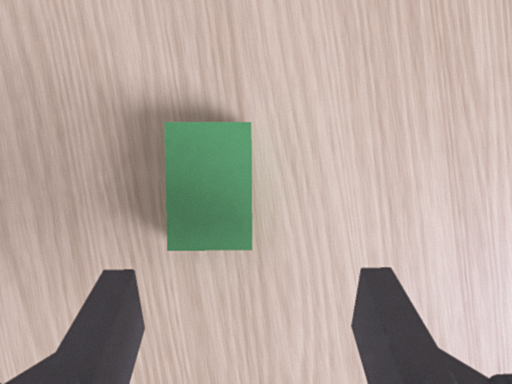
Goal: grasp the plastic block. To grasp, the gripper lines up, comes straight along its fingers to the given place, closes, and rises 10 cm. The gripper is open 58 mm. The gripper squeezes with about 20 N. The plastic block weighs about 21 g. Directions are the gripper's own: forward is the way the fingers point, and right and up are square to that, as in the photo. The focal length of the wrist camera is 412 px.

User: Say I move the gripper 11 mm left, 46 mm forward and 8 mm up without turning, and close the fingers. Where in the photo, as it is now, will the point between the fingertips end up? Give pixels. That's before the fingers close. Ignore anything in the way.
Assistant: [216, 190]

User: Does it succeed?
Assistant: Yes
